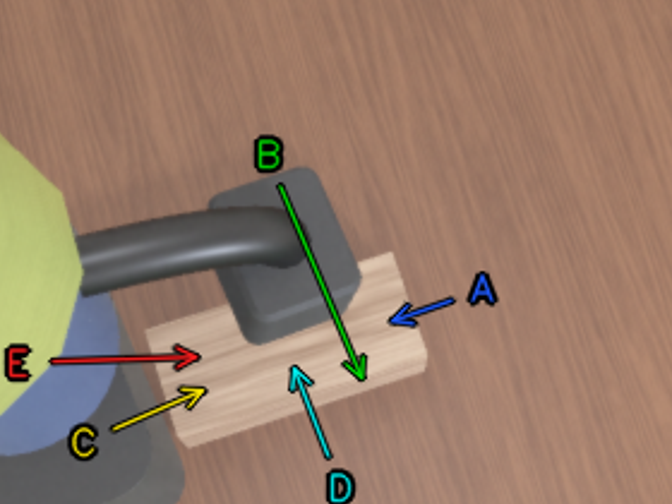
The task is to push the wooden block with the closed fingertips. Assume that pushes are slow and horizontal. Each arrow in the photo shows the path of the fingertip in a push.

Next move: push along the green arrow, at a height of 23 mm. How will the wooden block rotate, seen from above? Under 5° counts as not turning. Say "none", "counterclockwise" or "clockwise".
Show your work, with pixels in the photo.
The push goes from (280, 185) to (361, 377).
In the photo, it goes mostly down.
The center of mass is at (288, 351). Projected to the push's height, it's at (287, 347).
The push's line passes right of the center of mass.
Pushing down, right of the center of mass, turns it clockwise.
Answer: clockwise
